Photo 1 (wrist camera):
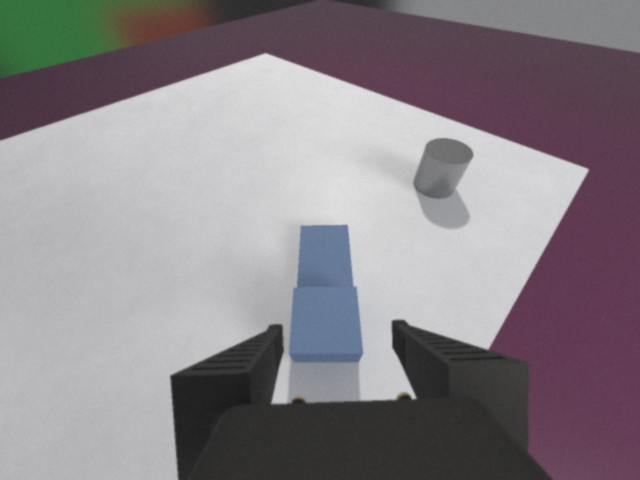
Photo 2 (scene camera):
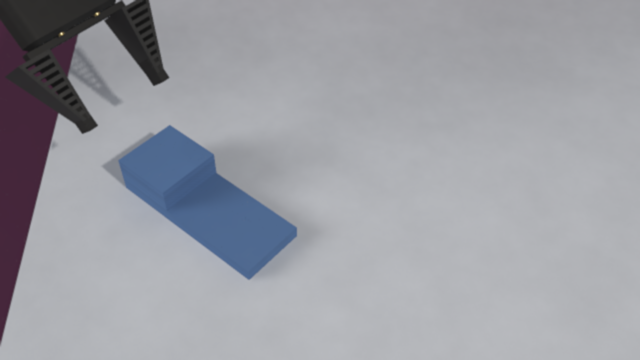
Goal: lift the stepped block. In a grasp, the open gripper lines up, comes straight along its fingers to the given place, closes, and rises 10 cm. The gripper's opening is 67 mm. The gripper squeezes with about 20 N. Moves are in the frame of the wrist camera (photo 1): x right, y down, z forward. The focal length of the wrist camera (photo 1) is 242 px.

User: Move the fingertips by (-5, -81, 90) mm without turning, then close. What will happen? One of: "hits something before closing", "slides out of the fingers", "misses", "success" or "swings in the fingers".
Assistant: misses

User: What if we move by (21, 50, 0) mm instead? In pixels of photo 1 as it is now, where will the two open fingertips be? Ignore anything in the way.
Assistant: (317, 419) and (425, 415)

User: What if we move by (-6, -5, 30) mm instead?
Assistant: (281, 315) and (371, 312)

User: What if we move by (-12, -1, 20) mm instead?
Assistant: (271, 325) and (366, 322)

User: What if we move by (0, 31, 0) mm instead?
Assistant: (283, 387) and (391, 384)

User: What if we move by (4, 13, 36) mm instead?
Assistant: (295, 336) and (382, 333)

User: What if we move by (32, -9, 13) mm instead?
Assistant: (333, 317) and (433, 314)

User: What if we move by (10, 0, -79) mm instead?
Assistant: (278, 448) and (508, 440)

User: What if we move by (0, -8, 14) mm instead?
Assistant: (286, 317) and (385, 313)
